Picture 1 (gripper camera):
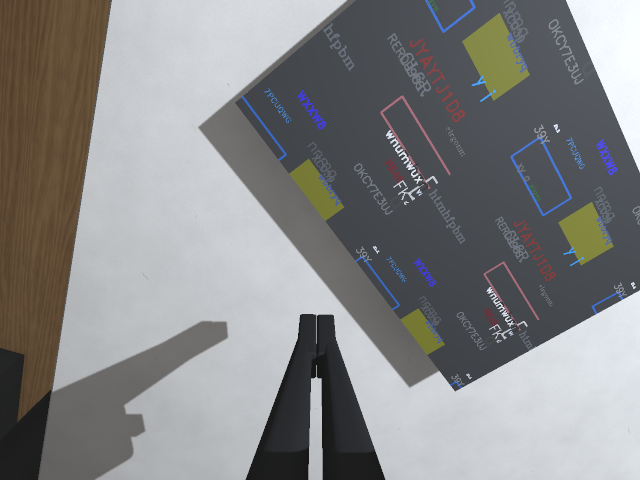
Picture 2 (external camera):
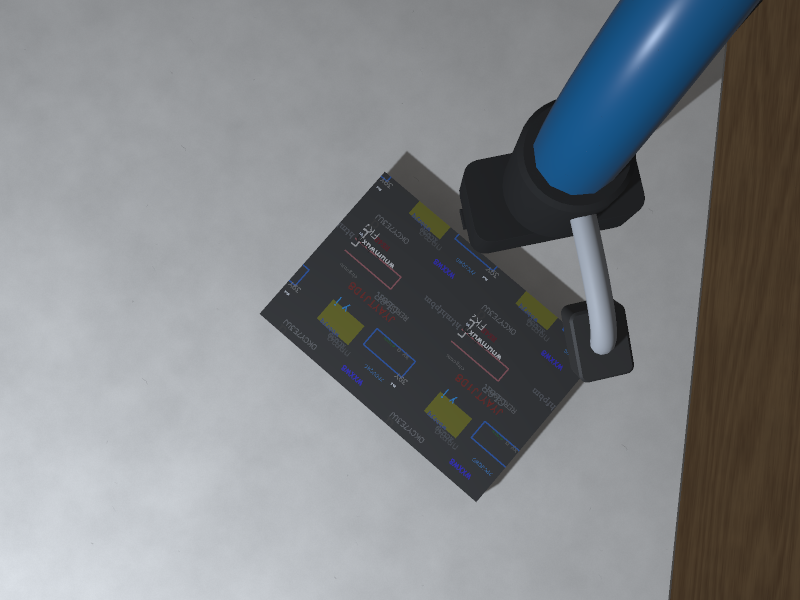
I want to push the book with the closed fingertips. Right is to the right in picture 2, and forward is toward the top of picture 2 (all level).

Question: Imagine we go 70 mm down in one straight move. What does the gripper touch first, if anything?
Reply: The table
